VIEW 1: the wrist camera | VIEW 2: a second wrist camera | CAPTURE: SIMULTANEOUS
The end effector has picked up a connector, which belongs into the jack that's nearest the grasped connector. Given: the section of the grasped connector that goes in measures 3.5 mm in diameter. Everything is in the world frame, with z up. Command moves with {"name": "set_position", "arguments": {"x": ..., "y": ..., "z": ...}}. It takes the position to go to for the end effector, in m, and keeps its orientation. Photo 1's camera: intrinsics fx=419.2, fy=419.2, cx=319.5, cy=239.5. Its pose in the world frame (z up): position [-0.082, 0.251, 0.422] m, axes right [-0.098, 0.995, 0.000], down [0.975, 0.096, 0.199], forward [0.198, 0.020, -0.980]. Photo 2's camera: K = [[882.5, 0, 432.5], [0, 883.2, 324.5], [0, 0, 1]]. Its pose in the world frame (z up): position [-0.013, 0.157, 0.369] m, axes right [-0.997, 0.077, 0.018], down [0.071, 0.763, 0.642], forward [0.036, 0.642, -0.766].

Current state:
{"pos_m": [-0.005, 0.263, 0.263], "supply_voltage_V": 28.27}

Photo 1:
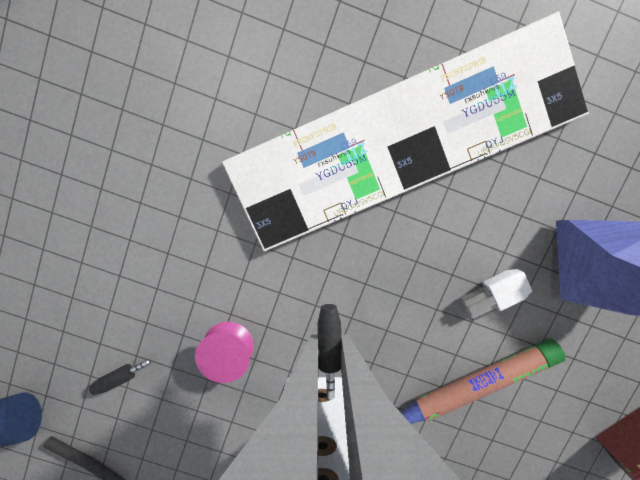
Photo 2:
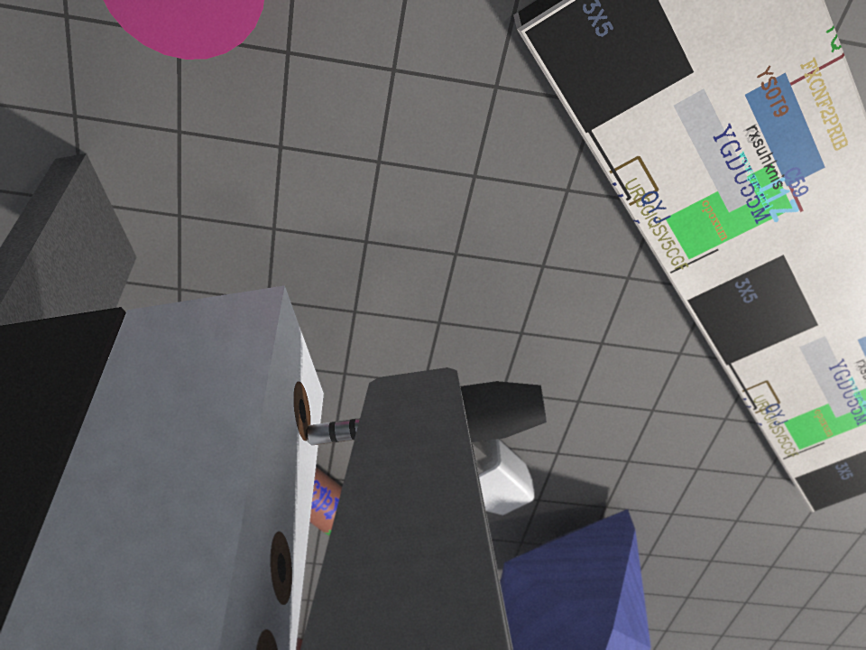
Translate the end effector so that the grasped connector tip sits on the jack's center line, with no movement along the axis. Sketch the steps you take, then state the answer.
Now at [-0.005, 0.263, 0.263]
Move by [0.000, -0.004, -0.002]
x: -0.005 + 0.000 = -0.005
y: 0.263 - 0.004 = 0.259
z: 0.263 - 0.002 = 0.261
=> {"name": "set_position", "arguments": {"x": -0.005, "y": 0.259, "z": 0.261}}
